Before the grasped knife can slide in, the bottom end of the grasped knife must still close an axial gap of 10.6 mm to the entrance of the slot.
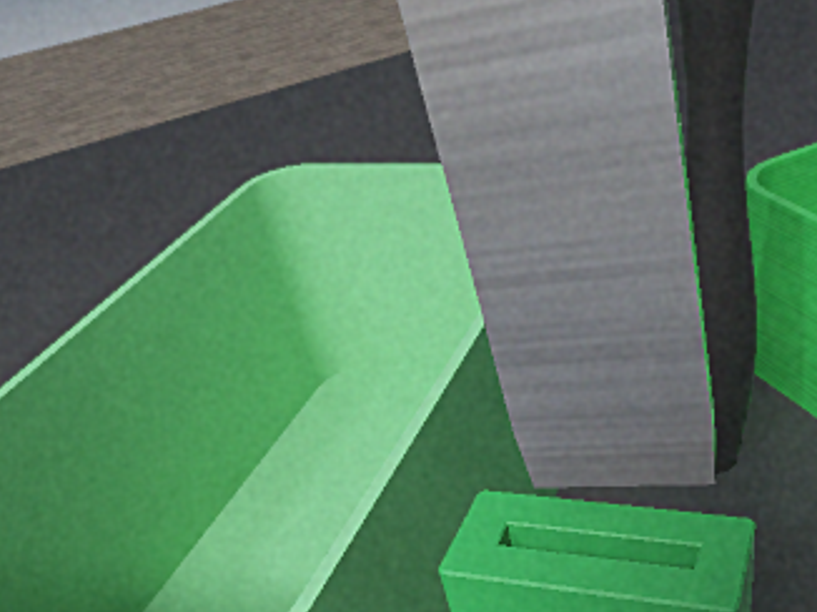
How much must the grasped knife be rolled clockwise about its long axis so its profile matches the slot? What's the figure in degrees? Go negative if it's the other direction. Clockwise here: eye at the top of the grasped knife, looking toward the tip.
1
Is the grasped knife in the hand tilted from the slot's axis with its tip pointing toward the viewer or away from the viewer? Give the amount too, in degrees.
toward, 7°
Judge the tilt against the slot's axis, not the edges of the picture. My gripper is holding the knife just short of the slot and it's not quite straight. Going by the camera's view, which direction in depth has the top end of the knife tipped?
Away from the camera
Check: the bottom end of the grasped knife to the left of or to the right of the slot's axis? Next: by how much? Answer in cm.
right, 0.38 cm
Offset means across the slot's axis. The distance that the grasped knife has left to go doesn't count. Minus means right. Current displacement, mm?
-3.8 mm
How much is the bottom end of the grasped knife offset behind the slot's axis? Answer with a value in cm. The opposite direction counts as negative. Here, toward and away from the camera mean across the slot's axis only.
-0.15
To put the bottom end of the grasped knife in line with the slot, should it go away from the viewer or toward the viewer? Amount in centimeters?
away, 0.15 cm
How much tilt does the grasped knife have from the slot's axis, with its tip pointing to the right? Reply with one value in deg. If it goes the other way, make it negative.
5
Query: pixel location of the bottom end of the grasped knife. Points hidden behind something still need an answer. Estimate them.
[622, 484]
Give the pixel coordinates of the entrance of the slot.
[596, 544]
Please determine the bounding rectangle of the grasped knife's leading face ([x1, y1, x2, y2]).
[534, 480, 716, 487]
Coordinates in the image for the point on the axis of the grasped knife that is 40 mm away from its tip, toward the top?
[552, 121]
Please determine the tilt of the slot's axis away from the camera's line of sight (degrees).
47°
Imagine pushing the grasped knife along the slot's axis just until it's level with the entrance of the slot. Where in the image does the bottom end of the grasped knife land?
[627, 549]
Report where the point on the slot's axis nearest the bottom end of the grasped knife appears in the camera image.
[589, 479]
